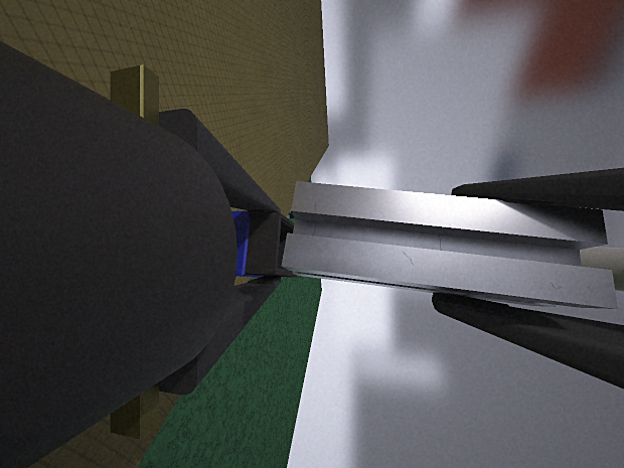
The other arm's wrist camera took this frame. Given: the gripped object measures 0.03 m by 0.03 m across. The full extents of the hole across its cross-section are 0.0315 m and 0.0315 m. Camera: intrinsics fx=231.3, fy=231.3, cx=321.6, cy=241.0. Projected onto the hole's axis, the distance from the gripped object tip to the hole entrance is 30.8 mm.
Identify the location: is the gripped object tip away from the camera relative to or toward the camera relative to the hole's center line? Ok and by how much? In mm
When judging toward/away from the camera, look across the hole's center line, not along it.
Toward, 68.2 mm
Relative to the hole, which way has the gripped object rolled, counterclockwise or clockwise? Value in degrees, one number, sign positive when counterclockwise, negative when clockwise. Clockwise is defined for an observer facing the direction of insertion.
-3
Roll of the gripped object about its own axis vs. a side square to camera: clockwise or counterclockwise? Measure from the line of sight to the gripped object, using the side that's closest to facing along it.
Clockwise
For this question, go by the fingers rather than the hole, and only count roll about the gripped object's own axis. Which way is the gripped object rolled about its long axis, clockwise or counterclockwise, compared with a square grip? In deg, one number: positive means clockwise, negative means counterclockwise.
23
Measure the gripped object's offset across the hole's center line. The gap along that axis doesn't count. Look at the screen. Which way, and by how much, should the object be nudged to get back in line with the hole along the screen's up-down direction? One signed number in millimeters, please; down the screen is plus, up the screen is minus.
+7.1 mm
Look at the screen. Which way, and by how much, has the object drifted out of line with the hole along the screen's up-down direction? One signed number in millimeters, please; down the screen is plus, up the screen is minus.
-7.1 mm
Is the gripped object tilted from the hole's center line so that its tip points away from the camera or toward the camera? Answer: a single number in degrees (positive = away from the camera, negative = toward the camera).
-9
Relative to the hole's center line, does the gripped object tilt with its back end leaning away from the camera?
Yes
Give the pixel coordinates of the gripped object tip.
(296, 233)
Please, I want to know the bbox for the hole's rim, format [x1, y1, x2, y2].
[278, 220, 298, 271]
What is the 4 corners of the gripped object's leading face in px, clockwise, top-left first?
(296, 181), (306, 212), (296, 275), (281, 266)
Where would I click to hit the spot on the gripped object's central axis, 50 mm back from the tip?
(426, 248)
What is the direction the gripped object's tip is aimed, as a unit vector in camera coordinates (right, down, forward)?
[-0.99, -0.11, 0.09]
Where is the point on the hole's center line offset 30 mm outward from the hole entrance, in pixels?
(330, 247)
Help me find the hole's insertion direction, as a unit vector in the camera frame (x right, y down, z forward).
[-0.97, 0.00, 0.24]
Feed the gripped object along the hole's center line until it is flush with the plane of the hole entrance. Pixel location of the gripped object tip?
(228, 234)
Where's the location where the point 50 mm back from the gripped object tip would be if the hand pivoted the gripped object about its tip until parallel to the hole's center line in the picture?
(433, 232)
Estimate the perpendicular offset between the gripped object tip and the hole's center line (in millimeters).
68.5 mm
